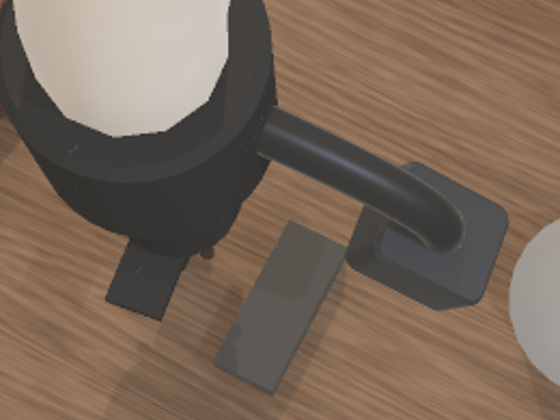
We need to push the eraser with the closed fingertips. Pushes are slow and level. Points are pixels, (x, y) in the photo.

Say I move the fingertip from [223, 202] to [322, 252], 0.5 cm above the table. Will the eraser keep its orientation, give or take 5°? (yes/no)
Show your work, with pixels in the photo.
In the photo, it goes mostly right.
The center of mass is at [281, 307].
The push's line passes above the center of mass.
Pushing right, above the center of mass, turns it clockwise.
Answer: no
